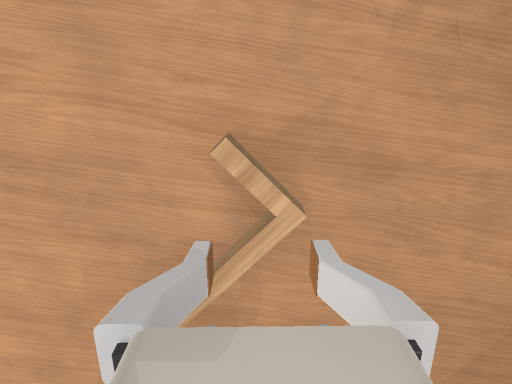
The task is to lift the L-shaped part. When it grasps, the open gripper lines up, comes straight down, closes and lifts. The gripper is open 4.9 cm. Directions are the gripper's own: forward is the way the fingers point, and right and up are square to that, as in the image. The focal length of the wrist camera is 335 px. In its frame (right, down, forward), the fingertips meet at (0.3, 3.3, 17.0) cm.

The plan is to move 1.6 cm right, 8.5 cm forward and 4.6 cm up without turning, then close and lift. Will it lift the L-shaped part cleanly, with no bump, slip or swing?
No.

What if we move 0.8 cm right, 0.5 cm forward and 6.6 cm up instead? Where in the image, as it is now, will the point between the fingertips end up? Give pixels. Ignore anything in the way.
(279, 125)

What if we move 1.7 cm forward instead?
(260, 242)
